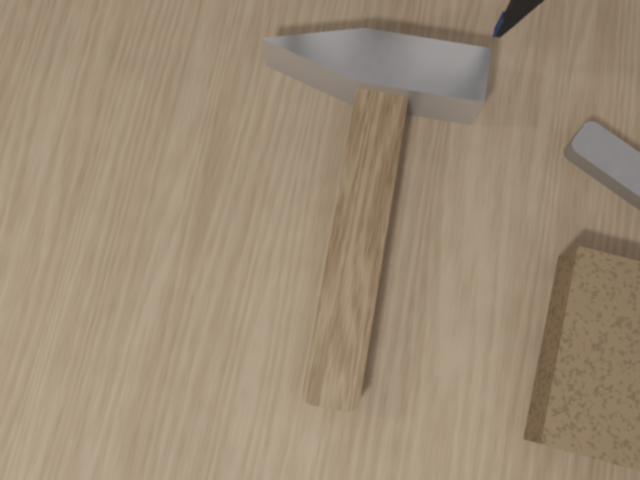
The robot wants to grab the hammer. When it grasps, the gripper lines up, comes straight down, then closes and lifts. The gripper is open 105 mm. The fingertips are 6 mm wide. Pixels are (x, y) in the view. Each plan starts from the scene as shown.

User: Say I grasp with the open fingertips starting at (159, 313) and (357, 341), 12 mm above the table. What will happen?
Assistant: A finger hits the hammer on the way in.

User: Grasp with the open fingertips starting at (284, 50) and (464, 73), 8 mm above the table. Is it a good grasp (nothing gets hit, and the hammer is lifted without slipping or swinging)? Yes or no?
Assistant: No
